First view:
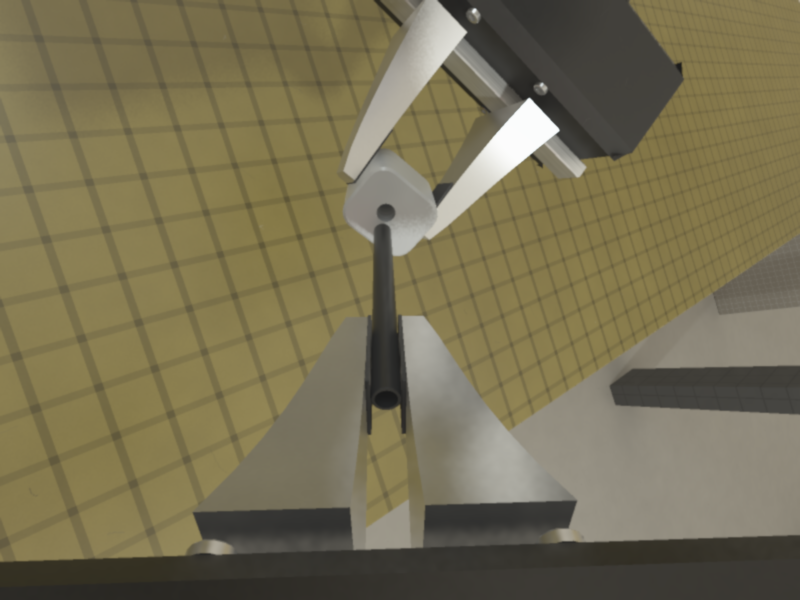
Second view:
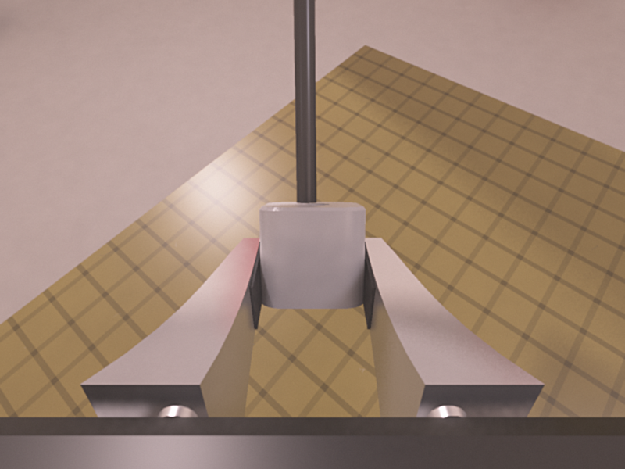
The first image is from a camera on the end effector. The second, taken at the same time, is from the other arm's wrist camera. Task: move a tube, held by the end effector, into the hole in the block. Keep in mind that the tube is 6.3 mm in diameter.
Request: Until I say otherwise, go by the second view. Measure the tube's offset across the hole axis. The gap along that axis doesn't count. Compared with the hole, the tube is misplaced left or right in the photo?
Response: Left

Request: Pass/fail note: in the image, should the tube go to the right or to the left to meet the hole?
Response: To the right

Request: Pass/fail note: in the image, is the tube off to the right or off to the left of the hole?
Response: Off to the left

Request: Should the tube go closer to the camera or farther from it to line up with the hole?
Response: Closer

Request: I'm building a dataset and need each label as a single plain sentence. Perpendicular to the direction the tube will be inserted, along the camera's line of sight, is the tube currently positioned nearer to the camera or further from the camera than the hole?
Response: It is positioned further from the camera.

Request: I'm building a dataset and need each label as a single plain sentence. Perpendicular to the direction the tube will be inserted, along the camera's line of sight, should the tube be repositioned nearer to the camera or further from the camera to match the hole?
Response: It should be repositioned nearer to the camera.
